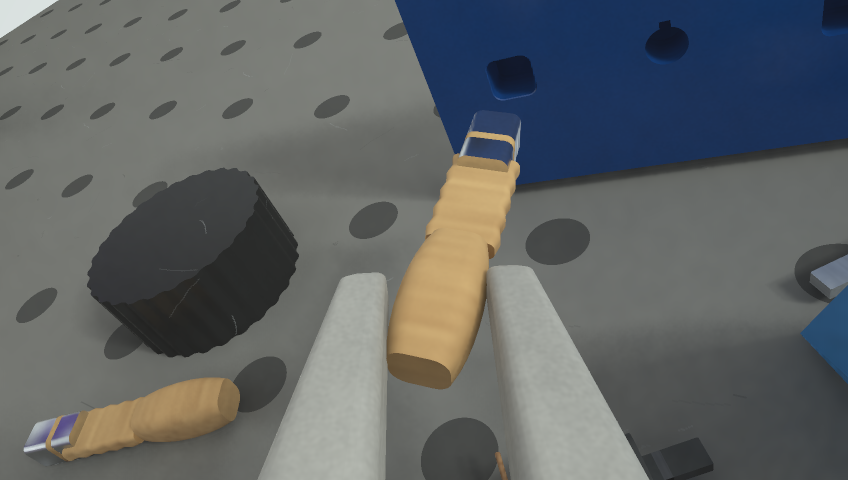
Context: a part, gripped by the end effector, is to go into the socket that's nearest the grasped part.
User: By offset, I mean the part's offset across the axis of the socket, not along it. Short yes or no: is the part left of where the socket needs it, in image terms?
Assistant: Yes
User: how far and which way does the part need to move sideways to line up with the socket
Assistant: 0.9 mm right
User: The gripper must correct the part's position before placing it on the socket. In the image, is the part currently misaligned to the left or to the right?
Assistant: To the left
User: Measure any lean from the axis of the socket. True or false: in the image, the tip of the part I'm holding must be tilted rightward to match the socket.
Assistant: False
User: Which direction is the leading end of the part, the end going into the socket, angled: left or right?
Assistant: right
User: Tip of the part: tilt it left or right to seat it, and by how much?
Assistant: Left by 5°
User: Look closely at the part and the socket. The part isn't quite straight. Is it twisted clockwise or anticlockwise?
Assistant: clockwise
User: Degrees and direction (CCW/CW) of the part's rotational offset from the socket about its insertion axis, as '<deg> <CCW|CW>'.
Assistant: 17 CW
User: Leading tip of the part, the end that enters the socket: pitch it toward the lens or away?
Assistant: Away
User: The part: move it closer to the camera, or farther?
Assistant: Farther
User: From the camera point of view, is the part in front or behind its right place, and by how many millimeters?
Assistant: In front, 4.7 mm
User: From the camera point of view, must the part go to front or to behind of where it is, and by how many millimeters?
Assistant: To behind, 4.7 mm
